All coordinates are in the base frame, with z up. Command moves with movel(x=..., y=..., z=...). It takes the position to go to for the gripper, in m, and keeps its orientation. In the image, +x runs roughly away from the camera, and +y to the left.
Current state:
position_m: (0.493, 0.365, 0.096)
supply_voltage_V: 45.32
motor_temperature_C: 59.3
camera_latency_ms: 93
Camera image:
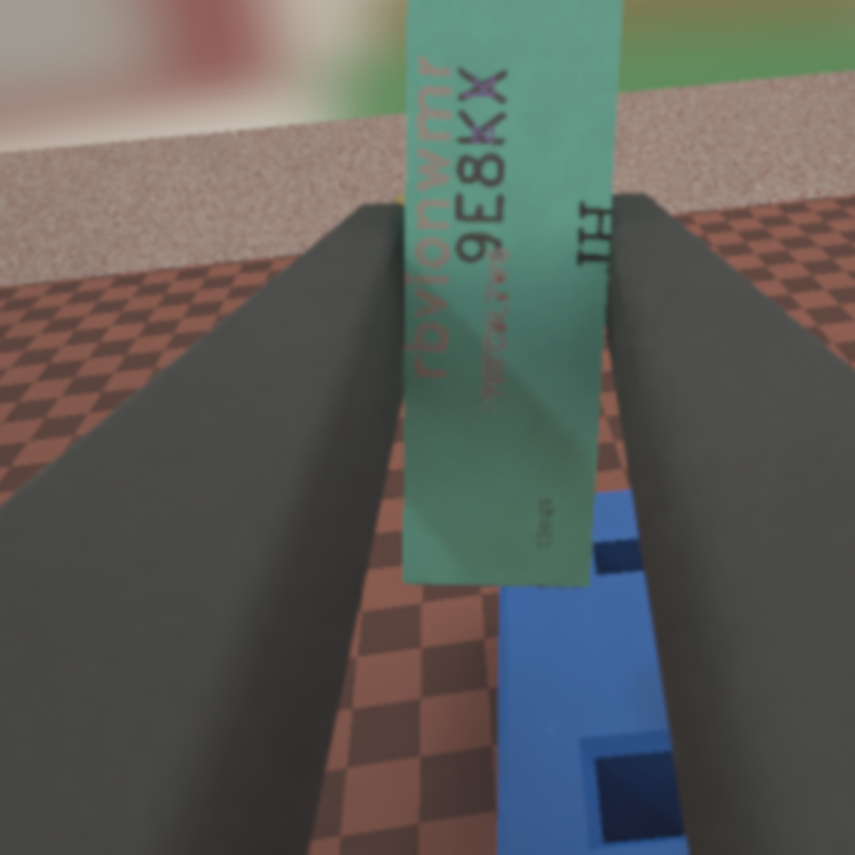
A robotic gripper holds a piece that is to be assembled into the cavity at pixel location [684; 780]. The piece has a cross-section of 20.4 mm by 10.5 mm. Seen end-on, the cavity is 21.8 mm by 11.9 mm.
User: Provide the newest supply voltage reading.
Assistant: 45.32 V
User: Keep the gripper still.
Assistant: movel(x=0.493, y=0.365, z=0.096)
